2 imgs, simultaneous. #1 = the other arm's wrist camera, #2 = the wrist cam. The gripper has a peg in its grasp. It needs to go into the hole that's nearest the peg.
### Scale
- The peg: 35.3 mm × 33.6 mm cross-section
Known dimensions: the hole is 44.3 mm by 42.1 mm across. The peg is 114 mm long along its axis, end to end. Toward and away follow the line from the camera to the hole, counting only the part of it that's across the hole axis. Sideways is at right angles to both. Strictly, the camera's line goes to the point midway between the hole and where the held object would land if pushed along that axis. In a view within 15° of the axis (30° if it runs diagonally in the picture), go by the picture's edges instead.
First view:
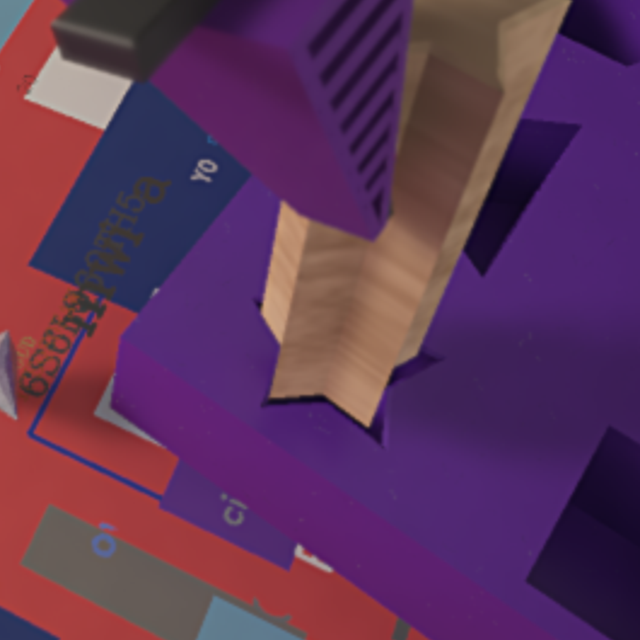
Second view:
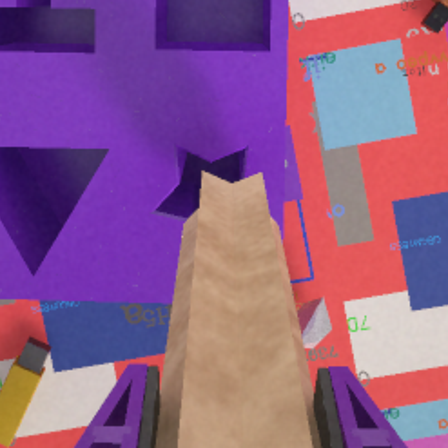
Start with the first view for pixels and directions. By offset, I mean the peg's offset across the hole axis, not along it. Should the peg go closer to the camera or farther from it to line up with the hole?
Farther

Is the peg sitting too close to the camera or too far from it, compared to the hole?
Too close

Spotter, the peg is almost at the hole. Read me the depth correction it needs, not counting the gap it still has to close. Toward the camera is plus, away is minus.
-8.2 mm

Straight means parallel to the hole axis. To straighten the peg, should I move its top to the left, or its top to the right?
Top to the right

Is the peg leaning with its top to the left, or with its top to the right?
Top to the left

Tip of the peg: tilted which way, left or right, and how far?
5° to the right

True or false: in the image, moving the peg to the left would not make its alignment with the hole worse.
False

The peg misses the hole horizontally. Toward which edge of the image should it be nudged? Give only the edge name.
right
